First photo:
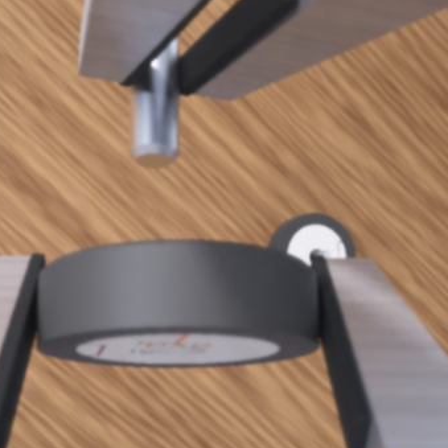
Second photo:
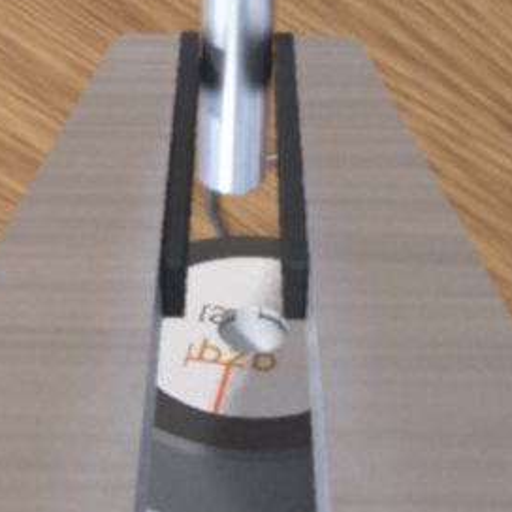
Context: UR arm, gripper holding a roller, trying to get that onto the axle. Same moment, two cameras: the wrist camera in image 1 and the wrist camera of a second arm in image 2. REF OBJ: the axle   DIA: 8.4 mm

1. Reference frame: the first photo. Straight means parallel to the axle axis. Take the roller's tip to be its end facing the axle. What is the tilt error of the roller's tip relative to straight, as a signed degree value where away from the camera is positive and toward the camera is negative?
-2.6°
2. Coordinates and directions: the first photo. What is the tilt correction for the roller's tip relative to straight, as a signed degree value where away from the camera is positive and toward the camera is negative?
+2.6°
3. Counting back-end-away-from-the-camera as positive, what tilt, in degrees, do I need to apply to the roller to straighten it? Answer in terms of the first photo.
-2.6 degrees
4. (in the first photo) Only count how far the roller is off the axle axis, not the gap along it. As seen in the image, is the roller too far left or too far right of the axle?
Too far right
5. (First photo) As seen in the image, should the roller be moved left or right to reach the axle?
Left
